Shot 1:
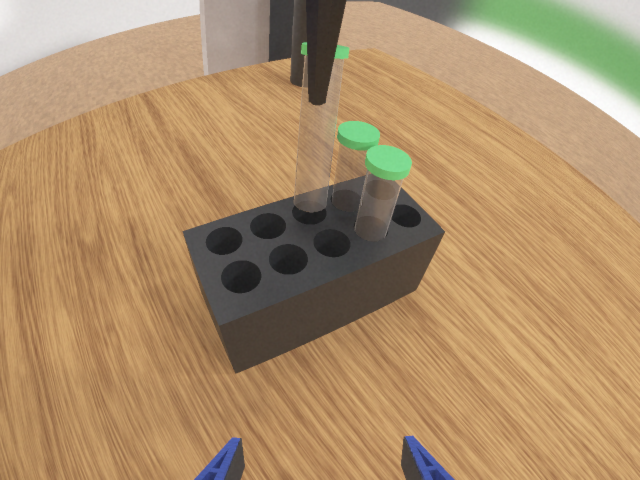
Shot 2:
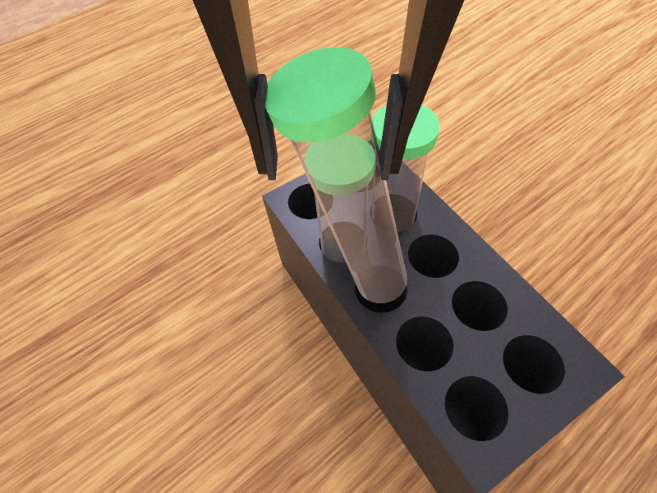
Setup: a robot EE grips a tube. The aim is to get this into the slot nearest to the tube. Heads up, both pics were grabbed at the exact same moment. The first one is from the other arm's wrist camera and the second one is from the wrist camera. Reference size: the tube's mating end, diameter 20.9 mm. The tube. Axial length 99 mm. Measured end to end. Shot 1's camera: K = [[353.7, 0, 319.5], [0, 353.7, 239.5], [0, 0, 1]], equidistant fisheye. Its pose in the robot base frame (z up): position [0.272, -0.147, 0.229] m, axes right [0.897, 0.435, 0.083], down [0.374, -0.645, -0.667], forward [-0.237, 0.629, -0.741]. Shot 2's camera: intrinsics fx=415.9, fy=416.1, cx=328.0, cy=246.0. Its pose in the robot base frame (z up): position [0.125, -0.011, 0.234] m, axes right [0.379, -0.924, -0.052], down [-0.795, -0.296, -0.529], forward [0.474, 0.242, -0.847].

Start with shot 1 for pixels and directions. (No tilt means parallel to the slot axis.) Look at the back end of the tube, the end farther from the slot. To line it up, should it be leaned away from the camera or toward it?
Toward it
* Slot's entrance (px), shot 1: (309, 212)
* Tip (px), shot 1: (309, 204)
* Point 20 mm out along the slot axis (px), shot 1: (311, 188)
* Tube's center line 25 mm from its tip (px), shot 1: (313, 169)
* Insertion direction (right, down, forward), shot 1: [-0.08, 0.67, 0.74]
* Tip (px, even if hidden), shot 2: (382, 281)
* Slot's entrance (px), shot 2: (380, 288)
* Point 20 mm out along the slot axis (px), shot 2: (383, 265)
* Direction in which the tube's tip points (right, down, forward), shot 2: [0.25, 0.51, 0.82]
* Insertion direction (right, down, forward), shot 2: [0.05, 0.53, 0.85]
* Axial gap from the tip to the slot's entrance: 7.0 mm
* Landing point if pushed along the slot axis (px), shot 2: (381, 288)
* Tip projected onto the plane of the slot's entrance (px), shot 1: (309, 212)
